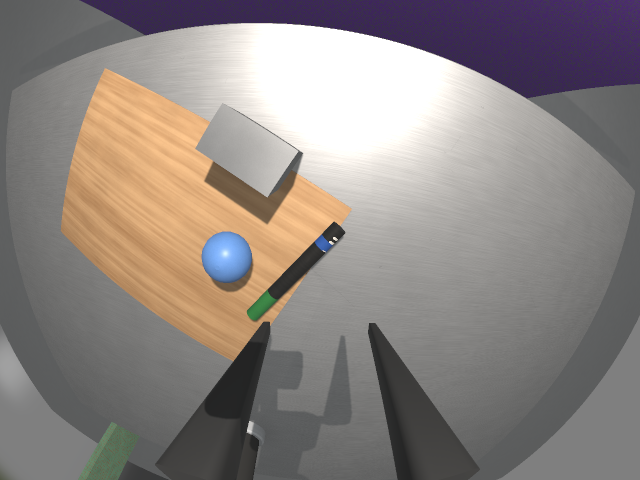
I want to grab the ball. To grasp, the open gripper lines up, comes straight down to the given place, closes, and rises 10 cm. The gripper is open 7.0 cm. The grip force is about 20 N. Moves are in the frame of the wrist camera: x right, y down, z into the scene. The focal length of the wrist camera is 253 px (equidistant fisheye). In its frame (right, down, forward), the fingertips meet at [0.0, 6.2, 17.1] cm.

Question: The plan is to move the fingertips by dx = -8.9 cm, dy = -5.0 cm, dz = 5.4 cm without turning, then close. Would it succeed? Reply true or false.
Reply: true

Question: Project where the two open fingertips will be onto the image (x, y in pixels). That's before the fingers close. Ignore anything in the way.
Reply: [191, 251] and [259, 253]
